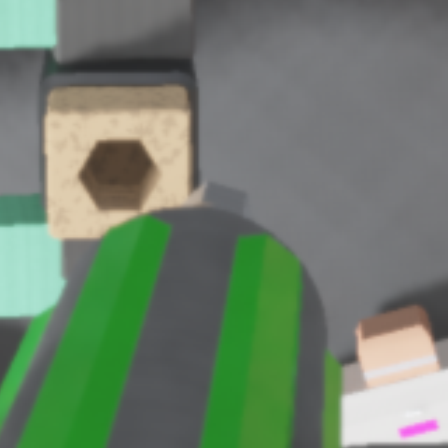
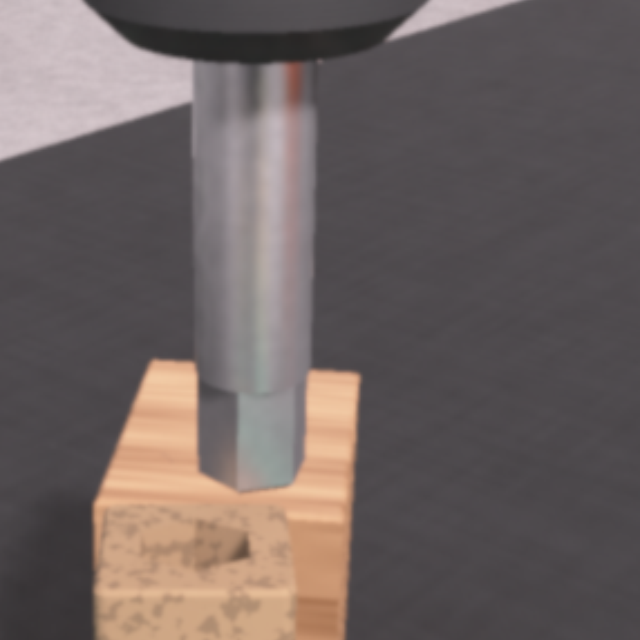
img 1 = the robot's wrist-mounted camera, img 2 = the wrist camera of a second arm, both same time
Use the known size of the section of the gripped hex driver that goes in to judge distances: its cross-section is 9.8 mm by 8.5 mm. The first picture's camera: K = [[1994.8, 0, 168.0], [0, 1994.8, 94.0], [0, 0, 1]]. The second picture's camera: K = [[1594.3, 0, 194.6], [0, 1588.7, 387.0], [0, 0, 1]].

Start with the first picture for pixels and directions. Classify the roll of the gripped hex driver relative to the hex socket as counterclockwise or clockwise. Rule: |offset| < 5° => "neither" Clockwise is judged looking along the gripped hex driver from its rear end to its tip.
Clockwise
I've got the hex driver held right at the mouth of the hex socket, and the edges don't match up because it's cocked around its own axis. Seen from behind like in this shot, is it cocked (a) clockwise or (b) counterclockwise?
a
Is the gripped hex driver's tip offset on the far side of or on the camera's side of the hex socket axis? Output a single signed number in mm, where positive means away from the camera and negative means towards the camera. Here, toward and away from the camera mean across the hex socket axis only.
5.9
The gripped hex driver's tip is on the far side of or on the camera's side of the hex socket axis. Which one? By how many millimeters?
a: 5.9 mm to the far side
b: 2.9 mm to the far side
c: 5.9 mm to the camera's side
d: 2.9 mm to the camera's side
a
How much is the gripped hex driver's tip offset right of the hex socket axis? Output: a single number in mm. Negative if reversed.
11.0
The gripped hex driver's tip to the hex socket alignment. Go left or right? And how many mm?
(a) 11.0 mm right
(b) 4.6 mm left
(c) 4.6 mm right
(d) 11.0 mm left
d
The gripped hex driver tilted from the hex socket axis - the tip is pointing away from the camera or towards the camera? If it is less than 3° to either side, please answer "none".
none
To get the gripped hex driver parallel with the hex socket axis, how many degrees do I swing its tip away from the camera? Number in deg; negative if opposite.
-1
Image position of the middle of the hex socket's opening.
(119, 175)
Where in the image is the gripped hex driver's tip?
(217, 218)
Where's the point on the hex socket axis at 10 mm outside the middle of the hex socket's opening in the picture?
(119, 198)
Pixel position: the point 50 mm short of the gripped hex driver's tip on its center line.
(184, 366)
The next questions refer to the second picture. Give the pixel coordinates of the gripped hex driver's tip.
(251, 470)
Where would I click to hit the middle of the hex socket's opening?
(195, 544)
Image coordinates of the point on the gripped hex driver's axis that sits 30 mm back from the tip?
(254, 141)
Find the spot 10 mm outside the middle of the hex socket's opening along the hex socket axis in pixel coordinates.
(195, 429)
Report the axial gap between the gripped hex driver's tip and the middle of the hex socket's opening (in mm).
1.7 mm
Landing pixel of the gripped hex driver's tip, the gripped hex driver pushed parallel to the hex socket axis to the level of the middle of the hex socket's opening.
(251, 488)
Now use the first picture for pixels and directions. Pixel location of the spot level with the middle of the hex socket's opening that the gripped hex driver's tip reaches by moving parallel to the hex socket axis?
(216, 214)
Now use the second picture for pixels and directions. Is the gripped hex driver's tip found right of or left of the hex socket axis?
Right
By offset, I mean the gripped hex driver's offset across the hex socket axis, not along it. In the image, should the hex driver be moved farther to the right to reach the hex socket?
No
